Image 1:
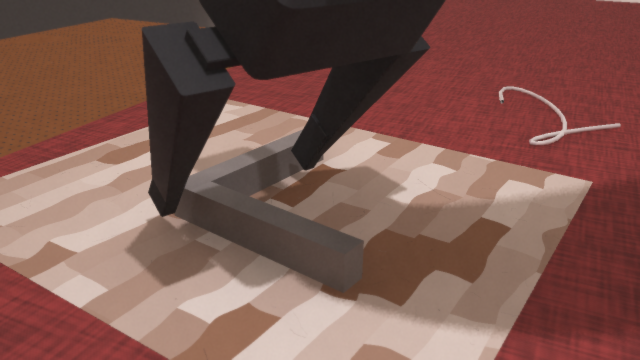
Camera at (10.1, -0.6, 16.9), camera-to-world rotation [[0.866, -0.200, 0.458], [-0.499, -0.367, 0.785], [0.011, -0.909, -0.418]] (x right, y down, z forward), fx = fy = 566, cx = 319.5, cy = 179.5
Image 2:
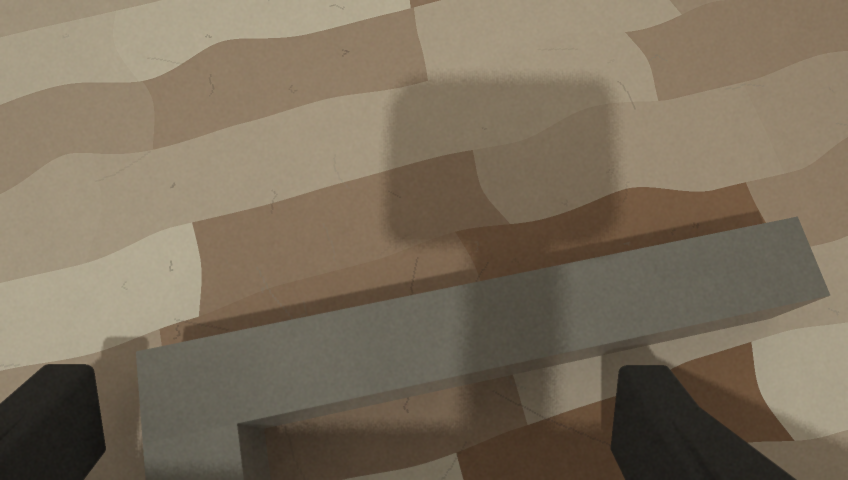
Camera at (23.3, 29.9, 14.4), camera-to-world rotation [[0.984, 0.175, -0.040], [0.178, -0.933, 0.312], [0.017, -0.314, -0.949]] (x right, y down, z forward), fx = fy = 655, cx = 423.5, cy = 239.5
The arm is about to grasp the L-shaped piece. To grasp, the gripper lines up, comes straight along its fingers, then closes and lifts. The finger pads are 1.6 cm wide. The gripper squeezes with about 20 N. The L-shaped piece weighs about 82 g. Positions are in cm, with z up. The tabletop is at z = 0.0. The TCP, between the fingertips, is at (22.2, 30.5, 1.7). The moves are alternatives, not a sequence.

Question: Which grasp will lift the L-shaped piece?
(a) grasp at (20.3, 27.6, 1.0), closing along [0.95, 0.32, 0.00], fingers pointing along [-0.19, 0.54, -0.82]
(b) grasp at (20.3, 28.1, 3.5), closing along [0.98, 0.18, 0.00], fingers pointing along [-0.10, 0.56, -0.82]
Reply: (a)

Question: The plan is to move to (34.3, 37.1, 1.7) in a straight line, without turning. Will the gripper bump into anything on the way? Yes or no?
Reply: Yes

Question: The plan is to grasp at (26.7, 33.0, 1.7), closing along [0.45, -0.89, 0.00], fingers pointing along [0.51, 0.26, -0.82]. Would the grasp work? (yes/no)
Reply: yes

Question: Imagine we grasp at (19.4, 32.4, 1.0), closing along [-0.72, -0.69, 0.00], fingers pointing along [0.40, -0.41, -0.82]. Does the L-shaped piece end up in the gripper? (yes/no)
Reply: no

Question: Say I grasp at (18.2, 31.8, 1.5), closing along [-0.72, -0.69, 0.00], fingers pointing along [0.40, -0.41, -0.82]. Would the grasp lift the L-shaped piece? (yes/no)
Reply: no

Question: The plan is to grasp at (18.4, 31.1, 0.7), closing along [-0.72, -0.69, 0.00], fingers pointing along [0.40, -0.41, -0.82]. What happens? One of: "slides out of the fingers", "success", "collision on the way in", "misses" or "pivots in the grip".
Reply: slides out of the fingers

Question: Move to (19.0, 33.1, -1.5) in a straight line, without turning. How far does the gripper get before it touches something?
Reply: About 0.7 cm

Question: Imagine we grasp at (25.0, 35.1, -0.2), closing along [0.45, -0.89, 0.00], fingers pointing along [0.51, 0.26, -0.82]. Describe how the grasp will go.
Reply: A finger hits the table on the way in.

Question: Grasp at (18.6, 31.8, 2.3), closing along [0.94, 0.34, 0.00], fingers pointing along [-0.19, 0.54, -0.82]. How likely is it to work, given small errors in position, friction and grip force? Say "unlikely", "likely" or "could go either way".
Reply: unlikely

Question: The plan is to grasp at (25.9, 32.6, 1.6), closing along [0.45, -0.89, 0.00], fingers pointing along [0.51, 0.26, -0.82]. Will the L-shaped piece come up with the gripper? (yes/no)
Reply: yes
